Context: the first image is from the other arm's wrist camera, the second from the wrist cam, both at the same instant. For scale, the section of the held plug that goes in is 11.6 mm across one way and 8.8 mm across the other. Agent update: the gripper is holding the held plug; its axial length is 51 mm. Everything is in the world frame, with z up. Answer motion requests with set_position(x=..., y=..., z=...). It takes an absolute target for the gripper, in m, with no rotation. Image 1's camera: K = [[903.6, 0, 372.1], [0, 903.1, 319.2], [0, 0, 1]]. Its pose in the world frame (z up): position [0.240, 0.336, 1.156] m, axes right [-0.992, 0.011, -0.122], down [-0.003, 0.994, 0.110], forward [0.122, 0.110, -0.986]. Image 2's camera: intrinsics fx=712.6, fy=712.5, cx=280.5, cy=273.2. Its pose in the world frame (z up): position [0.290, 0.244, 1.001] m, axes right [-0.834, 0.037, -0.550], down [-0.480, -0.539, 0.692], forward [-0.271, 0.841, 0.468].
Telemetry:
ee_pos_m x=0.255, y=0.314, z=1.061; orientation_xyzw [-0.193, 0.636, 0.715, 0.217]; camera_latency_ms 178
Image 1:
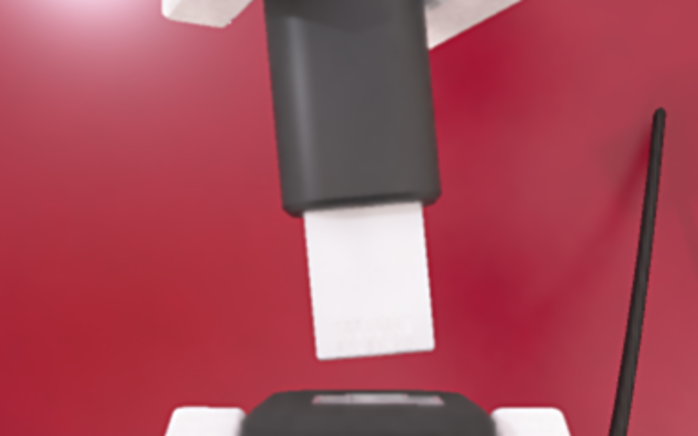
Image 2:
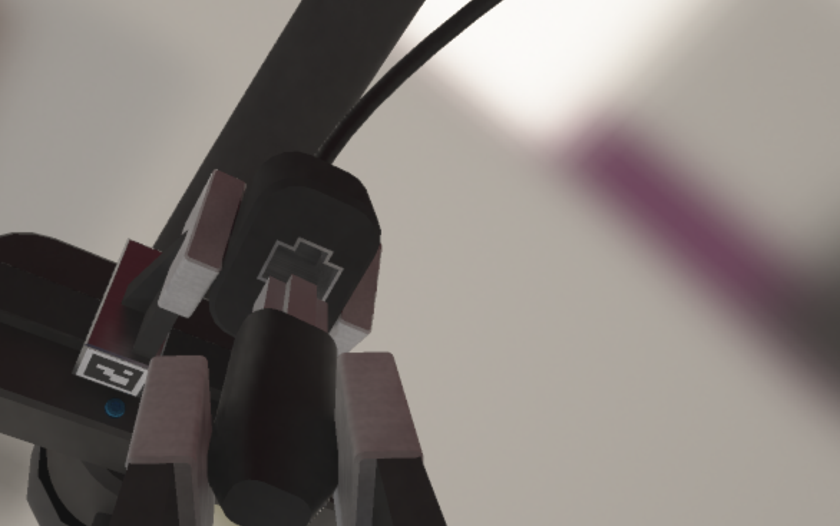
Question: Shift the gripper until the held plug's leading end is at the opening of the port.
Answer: set_position(x=0.255, y=0.320, z=1.058)
